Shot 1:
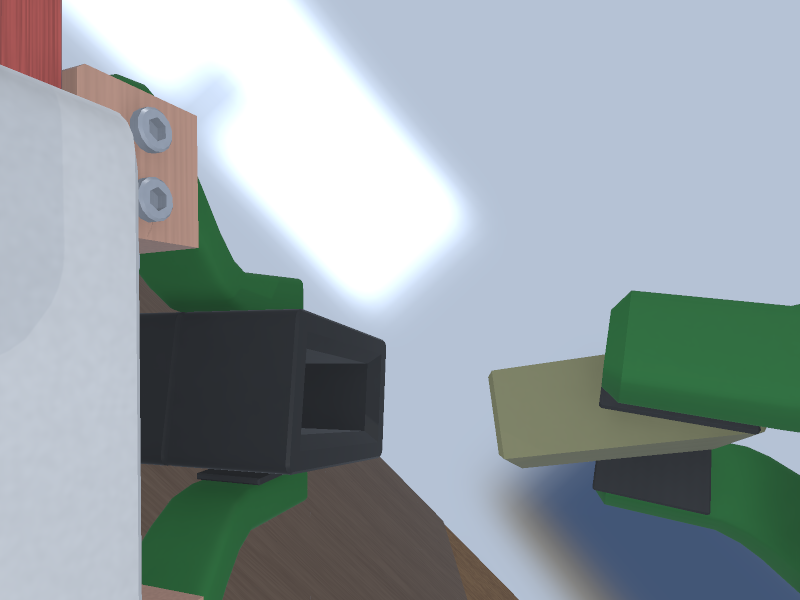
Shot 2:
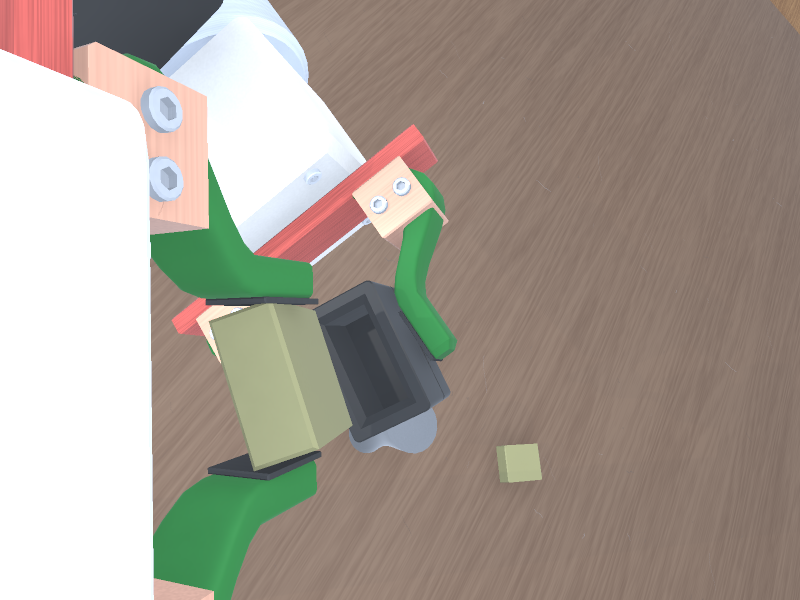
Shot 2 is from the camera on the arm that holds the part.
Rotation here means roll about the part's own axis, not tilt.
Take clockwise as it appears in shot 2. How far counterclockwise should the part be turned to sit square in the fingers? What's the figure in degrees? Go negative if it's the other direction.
-18
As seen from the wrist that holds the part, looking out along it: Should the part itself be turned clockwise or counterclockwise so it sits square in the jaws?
clockwise
